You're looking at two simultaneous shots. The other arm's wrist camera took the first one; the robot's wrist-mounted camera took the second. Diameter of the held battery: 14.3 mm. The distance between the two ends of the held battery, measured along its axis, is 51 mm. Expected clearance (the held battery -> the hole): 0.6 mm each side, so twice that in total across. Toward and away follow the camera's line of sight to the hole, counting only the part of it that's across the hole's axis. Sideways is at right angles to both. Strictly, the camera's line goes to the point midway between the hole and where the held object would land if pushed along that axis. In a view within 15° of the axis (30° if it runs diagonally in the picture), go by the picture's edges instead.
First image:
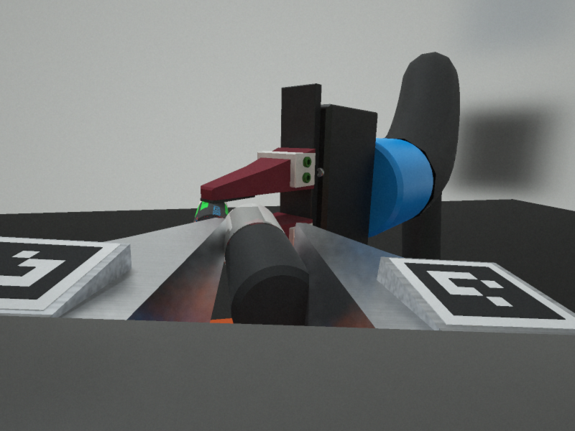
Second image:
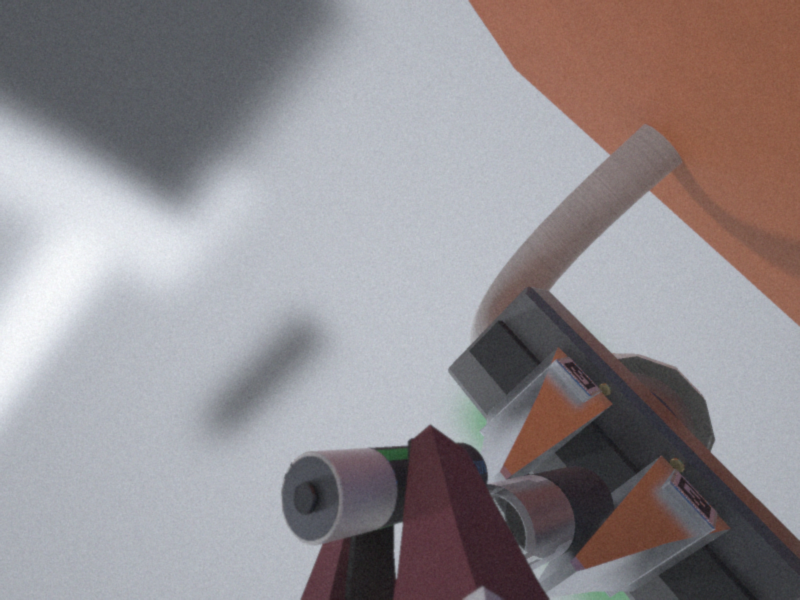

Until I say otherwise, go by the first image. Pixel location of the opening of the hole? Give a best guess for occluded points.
[250, 230]
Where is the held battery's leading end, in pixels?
[210, 233]
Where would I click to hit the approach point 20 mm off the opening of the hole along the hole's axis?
[244, 214]
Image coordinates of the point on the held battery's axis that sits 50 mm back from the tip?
[213, 206]
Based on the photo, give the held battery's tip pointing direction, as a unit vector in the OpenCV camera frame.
[0.20, 0.23, -0.95]
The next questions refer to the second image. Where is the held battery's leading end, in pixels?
[461, 473]
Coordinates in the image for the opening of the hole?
[493, 531]
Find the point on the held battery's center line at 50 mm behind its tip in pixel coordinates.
[308, 497]
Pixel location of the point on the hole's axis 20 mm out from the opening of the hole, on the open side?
[441, 549]
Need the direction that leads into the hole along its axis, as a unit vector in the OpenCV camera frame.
[0.65, 0.16, 0.74]
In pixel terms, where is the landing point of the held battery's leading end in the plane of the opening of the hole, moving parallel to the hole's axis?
[465, 472]
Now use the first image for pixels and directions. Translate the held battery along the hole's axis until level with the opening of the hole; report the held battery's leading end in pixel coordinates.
[210, 234]
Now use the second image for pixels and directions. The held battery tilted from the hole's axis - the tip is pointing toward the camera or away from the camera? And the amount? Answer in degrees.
Away, 4.4°
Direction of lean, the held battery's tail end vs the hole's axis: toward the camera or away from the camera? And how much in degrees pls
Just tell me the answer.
Toward, 4.4°
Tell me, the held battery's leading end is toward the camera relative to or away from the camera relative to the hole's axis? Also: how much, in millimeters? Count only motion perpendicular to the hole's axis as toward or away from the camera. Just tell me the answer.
Away, 3 mm
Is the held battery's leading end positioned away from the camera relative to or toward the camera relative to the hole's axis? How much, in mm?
Away, 3 mm
